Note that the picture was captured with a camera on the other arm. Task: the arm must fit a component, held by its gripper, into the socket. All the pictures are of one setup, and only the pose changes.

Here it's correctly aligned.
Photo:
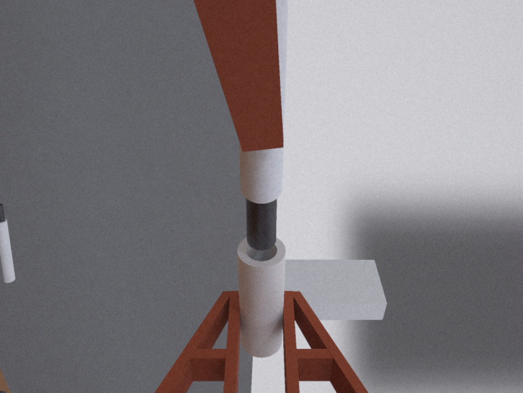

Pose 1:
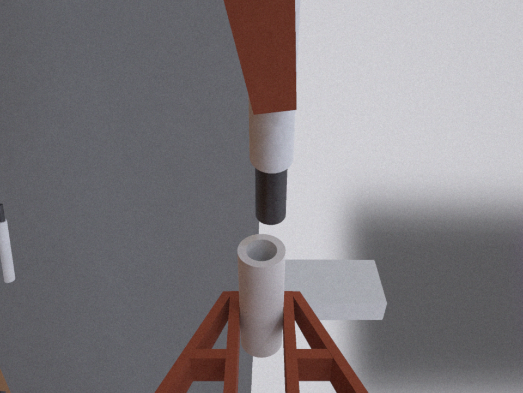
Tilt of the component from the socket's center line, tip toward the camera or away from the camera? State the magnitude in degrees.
0°
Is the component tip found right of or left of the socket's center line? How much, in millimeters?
1.6 mm right
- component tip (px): (270, 215)
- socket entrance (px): (261, 250)
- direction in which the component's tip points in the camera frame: [0.00, 0.79, 0.61]

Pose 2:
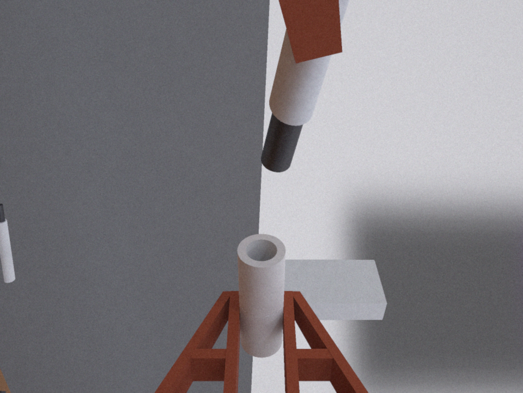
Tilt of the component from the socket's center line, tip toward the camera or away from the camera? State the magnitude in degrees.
10° away
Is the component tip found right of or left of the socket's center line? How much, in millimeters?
2.3 mm right
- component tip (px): (275, 161)
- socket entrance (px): (261, 250)
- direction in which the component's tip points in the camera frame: [-0.18, 0.66, 0.73]

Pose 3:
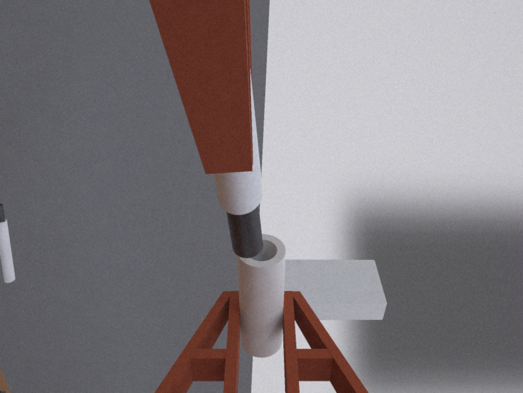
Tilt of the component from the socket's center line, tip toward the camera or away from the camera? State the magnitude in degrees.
4° away
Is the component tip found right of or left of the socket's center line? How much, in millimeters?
2.3 mm left
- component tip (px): (247, 247)
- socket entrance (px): (261, 250)
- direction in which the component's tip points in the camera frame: [0.08, 0.74, 0.67]

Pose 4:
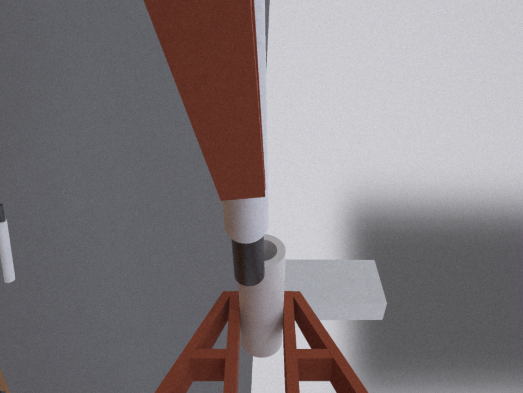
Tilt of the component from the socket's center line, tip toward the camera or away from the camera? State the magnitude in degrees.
2° away
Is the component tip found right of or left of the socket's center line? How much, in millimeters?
2.1 mm left
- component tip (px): (249, 275)
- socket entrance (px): (261, 250)
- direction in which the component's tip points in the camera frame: [0.02, 0.77, 0.64]

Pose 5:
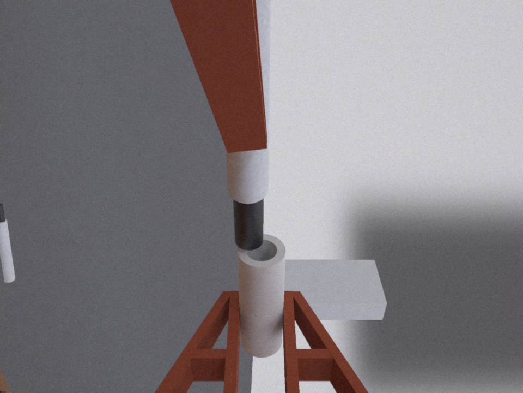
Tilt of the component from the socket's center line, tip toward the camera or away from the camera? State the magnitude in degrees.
1° toward
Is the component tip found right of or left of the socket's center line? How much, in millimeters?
2.2 mm left
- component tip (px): (249, 241)
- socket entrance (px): (261, 250)
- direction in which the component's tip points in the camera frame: [0.00, 0.80, 0.60]

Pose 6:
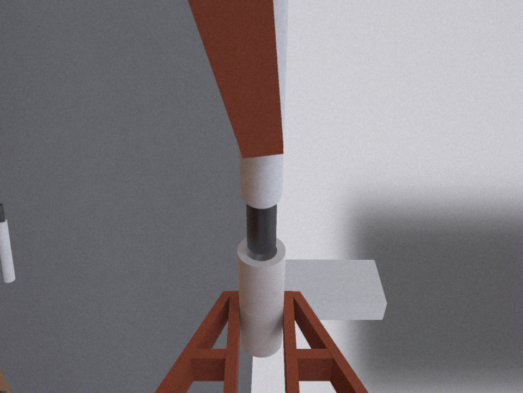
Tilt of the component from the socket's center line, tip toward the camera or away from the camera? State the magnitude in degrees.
0°
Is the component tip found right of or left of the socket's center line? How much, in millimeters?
0.0 mm
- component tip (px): (261, 245)
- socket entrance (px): (261, 250)
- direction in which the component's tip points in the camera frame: [0.00, 0.79, 0.62]

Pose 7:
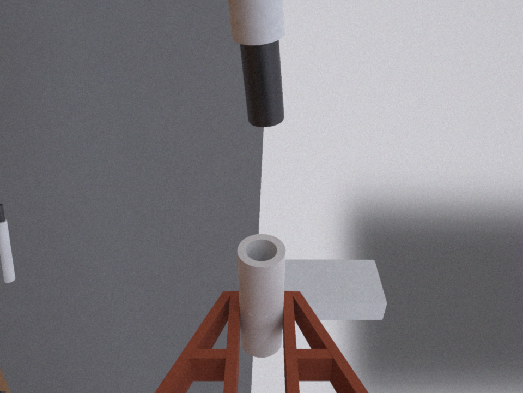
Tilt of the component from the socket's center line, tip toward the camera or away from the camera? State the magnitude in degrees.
6° toward
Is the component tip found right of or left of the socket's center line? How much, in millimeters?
0.7 mm right
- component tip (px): (266, 119)
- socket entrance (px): (261, 250)
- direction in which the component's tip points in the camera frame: [0.09, 0.84, 0.53]
